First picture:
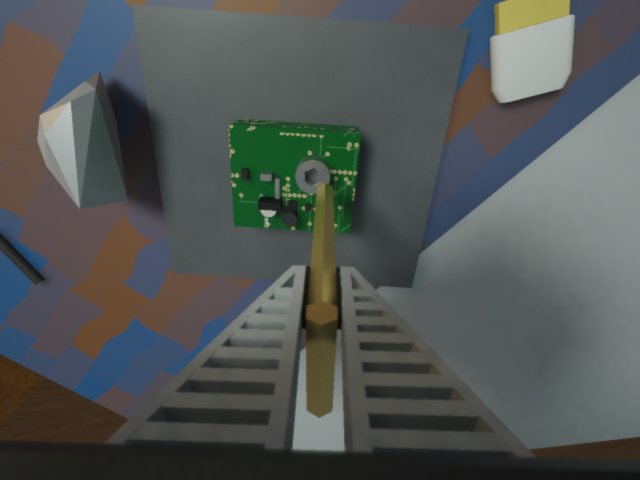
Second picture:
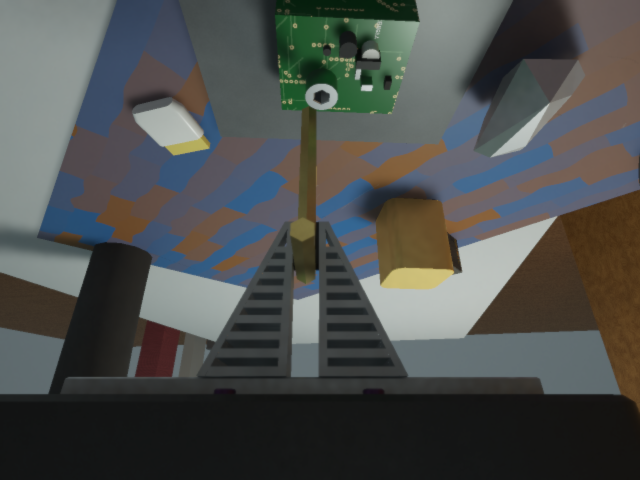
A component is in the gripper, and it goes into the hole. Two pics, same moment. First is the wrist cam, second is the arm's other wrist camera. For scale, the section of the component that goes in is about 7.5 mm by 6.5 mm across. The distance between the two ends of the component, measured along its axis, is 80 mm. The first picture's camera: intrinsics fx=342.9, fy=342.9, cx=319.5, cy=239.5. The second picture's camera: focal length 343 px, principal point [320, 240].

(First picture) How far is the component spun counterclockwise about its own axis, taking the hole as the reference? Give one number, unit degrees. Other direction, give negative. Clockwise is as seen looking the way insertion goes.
3
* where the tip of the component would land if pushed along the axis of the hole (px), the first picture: [325, 182]
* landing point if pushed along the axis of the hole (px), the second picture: [309, 93]
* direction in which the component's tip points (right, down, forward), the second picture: [0.00, -0.88, 0.48]
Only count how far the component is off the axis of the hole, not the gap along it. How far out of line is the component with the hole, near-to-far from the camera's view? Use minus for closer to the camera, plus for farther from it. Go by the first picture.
+1.8 mm
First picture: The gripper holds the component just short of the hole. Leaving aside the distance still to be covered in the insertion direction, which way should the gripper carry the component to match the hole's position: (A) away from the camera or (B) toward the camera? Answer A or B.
B
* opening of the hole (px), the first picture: [312, 177]
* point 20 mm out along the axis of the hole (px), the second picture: [321, 130]
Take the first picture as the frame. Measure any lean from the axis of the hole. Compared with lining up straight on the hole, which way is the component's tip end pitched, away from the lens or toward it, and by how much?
Toward the lens, 3°
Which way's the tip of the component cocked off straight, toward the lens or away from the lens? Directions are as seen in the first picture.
Toward
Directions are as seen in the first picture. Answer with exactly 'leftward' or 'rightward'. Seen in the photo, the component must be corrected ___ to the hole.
leftward
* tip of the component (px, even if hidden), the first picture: [324, 190]
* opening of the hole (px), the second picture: [321, 97]
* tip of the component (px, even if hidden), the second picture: [309, 112]
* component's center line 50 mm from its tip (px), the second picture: [307, 204]
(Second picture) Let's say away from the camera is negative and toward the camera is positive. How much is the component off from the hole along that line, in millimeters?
+2.0 mm
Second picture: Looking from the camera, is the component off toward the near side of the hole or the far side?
Near side
